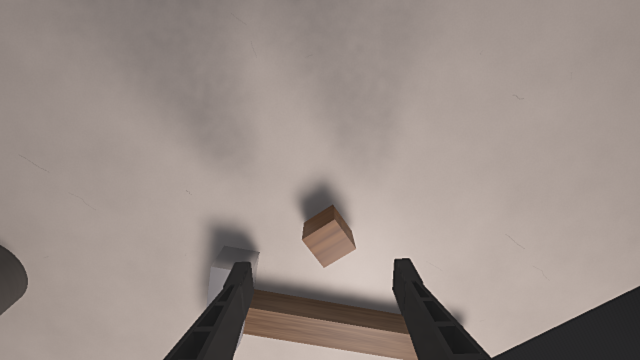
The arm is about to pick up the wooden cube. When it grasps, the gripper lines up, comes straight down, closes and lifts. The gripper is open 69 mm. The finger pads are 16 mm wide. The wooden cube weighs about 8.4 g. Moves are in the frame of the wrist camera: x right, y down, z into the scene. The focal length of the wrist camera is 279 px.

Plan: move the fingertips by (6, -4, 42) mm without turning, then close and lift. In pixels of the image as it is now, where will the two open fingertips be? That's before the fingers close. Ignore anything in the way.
(278, 248) and (385, 246)

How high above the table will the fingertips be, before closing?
17 mm

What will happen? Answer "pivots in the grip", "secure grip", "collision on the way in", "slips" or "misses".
secure grip

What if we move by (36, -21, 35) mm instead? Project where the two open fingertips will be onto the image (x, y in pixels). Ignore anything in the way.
(325, 223) and (436, 220)

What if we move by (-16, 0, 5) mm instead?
(223, 274) and (358, 271)
